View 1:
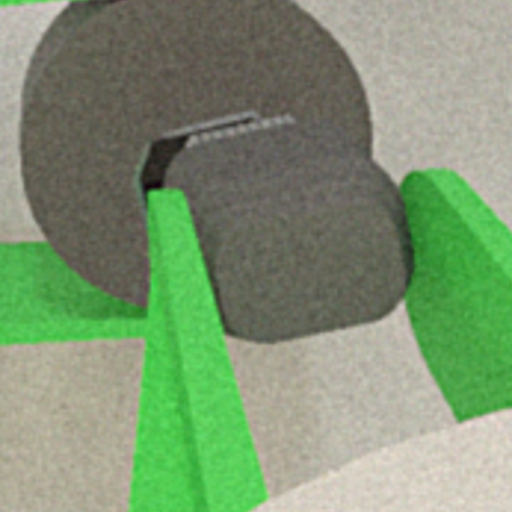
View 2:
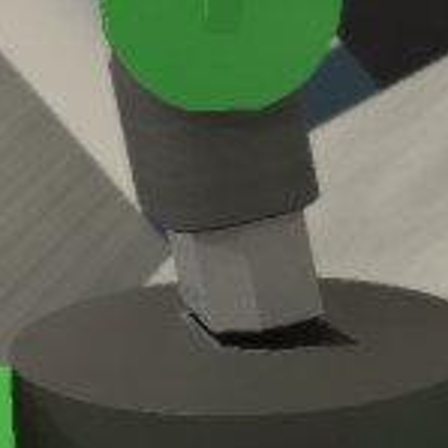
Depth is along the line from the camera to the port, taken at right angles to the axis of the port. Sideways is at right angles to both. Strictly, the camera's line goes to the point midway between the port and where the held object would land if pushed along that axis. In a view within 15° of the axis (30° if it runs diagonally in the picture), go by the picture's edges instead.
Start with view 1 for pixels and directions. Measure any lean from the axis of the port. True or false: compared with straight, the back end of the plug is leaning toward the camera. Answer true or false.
true
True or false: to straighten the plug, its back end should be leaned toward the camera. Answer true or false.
false
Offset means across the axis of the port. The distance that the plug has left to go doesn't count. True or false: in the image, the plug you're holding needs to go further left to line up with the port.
True
